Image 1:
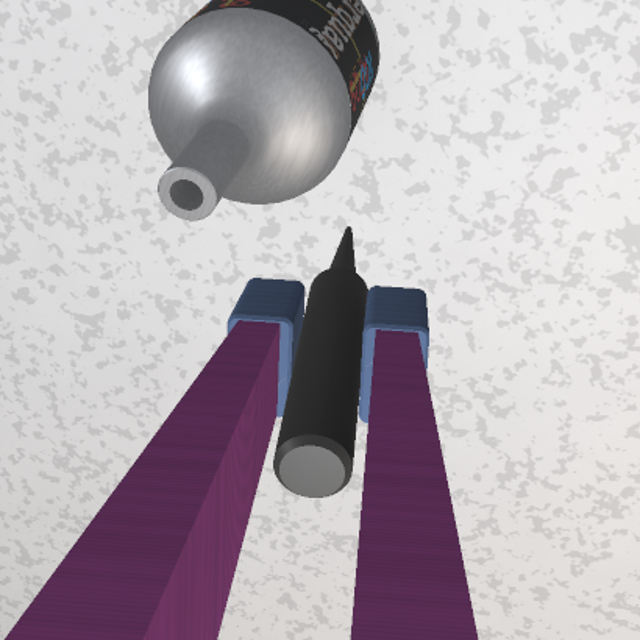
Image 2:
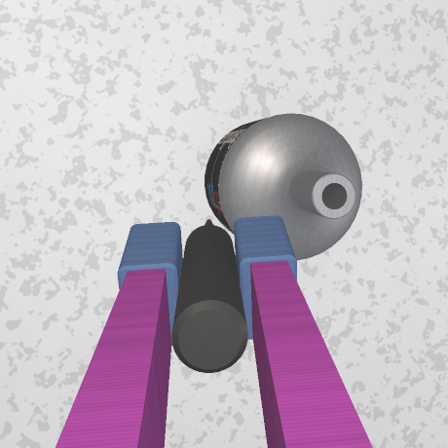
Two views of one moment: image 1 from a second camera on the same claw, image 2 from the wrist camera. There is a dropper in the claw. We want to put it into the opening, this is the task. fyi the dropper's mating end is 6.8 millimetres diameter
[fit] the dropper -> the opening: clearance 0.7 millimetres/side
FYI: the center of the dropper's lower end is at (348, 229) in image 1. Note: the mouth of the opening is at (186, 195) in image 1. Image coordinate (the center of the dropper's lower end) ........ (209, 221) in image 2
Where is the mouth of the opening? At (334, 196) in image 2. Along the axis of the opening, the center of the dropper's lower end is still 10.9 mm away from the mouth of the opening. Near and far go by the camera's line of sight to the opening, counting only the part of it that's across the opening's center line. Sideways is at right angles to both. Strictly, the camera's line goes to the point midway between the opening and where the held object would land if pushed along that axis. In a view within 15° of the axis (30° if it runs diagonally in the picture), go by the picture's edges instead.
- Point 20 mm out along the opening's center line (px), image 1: (153, 240)
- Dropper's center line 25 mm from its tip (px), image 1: (339, 288)
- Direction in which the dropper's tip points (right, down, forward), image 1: [0.06, -0.38, 0.92]
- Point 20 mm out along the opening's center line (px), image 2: (359, 201)
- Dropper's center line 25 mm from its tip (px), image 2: (209, 246)
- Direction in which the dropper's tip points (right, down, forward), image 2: [-0.08, -0.11, 0.99]
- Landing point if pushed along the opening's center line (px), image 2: (204, 217)
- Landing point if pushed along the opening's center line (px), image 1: (358, 204)
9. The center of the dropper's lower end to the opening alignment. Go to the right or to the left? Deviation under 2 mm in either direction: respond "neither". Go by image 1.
Left
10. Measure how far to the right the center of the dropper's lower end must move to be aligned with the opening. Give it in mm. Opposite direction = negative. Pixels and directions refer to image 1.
-35
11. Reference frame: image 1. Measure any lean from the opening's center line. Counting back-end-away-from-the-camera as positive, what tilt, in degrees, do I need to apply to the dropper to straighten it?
8.2 degrees
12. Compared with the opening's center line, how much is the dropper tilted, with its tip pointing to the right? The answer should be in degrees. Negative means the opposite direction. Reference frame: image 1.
-4.0
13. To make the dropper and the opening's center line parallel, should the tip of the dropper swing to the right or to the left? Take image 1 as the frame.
Right
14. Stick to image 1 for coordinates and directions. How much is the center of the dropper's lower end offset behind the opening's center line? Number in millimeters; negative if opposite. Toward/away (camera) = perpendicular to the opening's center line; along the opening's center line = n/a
-20
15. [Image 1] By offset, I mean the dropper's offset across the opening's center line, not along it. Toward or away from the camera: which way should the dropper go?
Away from the camera
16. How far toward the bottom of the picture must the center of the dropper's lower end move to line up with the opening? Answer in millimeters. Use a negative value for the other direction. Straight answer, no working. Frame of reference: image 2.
-6
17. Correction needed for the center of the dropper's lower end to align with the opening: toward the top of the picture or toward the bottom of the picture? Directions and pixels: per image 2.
Up
